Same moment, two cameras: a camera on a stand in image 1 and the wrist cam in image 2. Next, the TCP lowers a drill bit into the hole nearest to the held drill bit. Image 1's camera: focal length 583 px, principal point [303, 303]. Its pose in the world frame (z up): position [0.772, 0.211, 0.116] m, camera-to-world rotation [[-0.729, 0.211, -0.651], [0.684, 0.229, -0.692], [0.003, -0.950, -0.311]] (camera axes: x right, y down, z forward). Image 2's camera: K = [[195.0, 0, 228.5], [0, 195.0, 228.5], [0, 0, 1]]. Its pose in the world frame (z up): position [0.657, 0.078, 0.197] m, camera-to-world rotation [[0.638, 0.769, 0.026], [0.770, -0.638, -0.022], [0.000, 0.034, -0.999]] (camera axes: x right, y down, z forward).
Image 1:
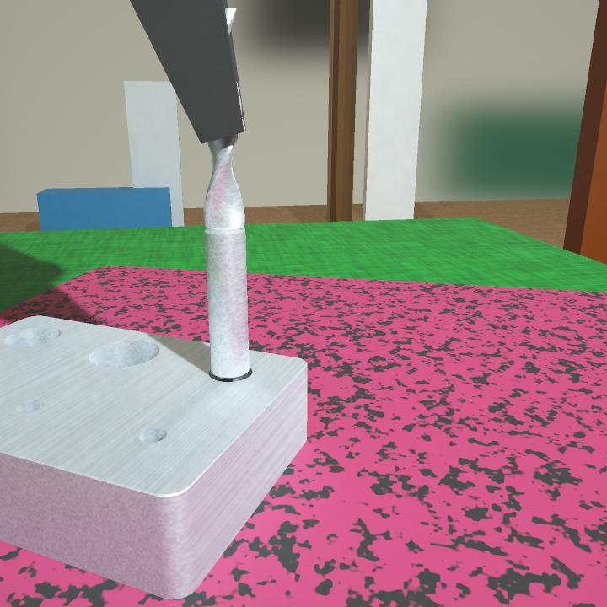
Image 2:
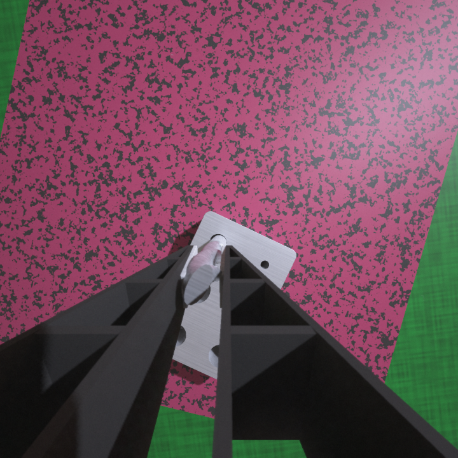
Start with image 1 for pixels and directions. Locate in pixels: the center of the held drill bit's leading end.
[230, 373]

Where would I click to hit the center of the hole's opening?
[230, 372]

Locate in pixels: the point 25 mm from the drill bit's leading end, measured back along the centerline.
[227, 303]

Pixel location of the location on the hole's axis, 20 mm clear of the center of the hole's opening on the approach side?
[228, 317]

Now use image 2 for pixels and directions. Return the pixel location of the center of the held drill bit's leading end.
[219, 242]

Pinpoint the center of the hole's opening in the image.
[217, 242]

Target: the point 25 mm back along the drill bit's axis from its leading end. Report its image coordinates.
[217, 246]

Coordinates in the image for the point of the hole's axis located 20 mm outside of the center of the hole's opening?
[216, 245]

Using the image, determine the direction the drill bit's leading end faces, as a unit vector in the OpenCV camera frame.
[0.00, -0.03, 1.00]

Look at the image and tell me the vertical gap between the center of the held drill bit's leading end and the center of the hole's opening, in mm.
0.1

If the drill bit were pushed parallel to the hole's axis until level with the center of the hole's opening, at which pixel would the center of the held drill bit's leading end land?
[219, 242]

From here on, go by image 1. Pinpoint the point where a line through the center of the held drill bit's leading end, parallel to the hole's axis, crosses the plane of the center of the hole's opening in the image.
[230, 373]
